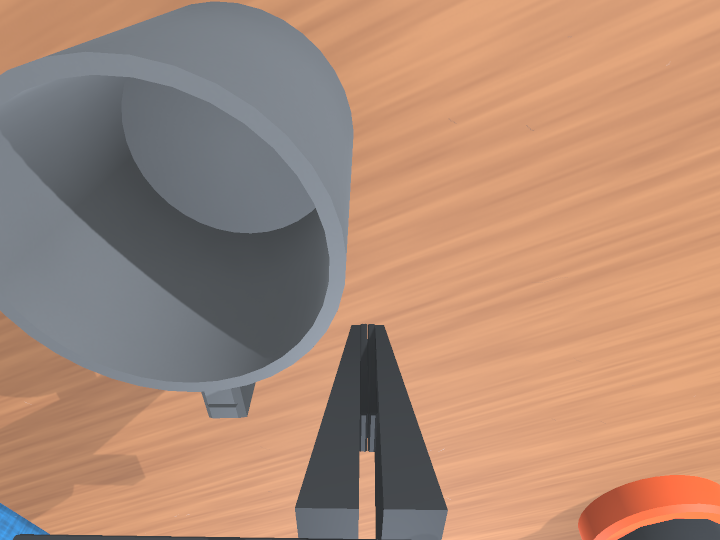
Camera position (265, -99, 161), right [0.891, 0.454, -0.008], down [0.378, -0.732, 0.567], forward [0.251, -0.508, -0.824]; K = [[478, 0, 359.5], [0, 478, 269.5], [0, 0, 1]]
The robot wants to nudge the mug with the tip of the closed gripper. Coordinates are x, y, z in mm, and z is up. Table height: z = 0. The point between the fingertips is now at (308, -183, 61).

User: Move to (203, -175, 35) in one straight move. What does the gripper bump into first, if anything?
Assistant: The mug

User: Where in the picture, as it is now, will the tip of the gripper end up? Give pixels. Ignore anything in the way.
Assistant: (28, 122)

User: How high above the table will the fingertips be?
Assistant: 35 mm
